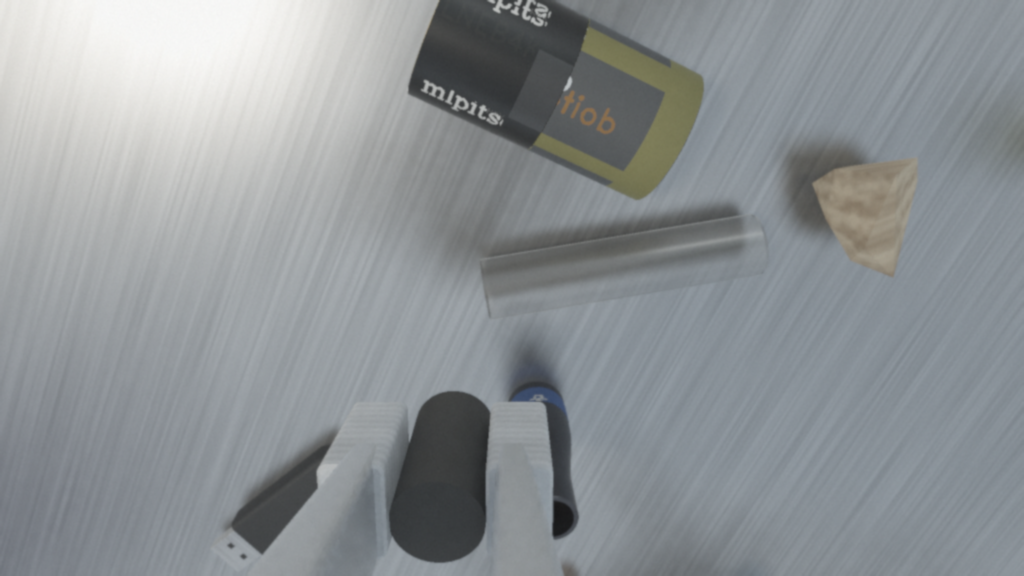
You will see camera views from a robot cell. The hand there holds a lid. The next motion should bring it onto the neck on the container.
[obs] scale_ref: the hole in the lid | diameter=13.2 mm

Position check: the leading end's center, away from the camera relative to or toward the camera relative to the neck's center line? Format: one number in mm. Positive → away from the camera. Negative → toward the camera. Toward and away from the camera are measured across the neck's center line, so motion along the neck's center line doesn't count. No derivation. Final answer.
-31.1
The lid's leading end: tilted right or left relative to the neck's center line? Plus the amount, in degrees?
3 degrees right
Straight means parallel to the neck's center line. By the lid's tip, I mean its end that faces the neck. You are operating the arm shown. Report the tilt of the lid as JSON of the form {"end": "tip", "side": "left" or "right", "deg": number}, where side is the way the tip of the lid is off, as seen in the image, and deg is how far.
{"end": "tip", "side": "right", "deg": 3}
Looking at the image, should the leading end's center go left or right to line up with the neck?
right
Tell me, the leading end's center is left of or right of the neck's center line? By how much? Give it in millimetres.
19.8 mm left
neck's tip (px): (552, 518)
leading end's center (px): (455, 424)
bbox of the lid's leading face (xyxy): [416, 390, 493, 458]
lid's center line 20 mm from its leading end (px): (444, 483)
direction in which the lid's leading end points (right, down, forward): [0.02, -0.34, 0.94]
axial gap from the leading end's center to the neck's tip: 8.8 mm
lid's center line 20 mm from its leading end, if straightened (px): (450, 482)
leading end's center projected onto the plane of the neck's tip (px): (456, 404)
